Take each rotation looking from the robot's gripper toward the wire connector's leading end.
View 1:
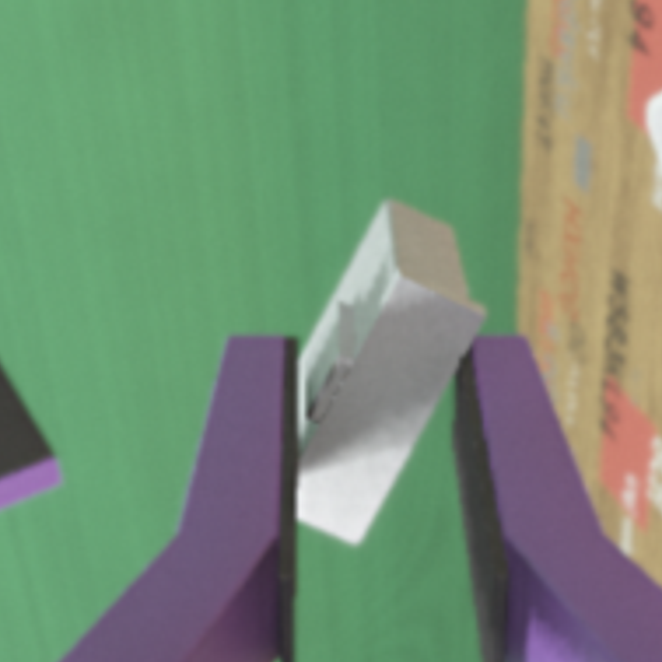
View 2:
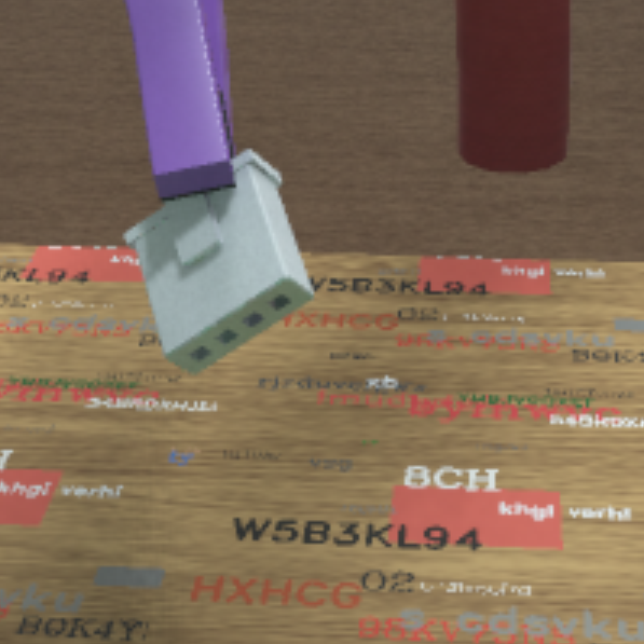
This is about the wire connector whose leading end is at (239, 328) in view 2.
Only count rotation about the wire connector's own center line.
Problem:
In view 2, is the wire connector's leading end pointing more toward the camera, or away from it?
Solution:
toward
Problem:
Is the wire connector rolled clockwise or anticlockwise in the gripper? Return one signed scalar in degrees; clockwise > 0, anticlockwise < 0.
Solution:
26
